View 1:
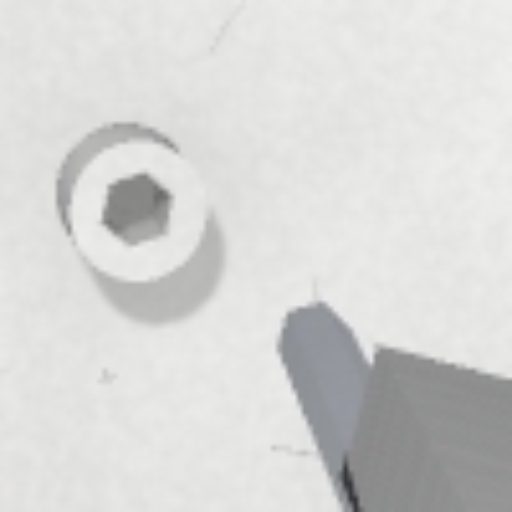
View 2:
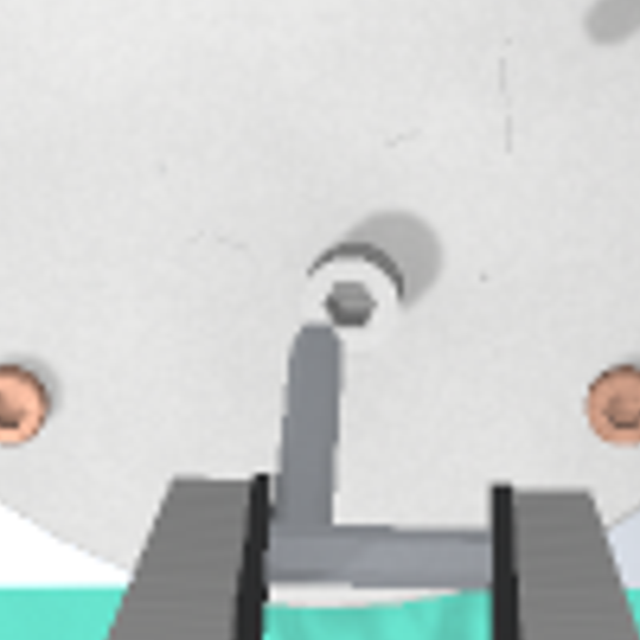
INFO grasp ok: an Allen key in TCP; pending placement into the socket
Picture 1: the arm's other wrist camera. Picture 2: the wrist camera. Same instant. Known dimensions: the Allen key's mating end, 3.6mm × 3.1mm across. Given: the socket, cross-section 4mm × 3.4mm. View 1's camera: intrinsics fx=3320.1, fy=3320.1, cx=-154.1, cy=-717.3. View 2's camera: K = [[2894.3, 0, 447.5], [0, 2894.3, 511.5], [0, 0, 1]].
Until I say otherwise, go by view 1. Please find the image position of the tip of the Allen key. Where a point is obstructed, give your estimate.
(313, 337)
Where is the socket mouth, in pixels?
(138, 211)
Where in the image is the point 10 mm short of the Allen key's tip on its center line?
(345, 409)
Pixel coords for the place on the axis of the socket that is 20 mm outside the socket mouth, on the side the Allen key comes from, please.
(215, 309)
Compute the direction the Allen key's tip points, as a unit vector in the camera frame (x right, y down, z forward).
[0.00, 0.00, 1.00]
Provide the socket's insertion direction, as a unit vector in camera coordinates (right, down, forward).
[-0.10, 0.04, 0.99]
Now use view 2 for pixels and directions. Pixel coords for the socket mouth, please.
(350, 305)
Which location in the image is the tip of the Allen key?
(317, 343)
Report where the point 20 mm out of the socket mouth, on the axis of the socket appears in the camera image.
(325, 390)
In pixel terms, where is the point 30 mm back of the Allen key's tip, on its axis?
(300, 540)
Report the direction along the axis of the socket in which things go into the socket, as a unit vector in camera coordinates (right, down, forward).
[0.06, -0.36, 0.93]
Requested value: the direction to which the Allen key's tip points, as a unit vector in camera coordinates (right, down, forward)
[-0.01, -0.44, 0.90]
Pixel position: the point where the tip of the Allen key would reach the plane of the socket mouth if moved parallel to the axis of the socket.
(346, 252)
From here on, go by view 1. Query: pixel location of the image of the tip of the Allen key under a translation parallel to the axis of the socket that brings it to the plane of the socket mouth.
(214, 222)
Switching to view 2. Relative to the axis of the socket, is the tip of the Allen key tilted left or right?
left
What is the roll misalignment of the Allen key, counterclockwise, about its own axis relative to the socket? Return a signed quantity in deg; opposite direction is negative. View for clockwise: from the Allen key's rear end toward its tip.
-3
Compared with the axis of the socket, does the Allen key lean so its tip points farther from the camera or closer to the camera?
closer
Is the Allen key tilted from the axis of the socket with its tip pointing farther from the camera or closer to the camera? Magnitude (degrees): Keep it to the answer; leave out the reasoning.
closer, 4°
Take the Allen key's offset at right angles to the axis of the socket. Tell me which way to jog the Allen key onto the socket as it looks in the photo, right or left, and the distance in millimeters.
Right, 1.4 millimeters
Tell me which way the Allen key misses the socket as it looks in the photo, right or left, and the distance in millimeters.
Left, 1.4 millimeters
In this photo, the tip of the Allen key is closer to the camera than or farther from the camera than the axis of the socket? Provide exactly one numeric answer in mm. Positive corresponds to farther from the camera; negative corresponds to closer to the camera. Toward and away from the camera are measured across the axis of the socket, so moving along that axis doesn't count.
-3.9
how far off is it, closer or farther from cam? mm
closer, 3.9 mm
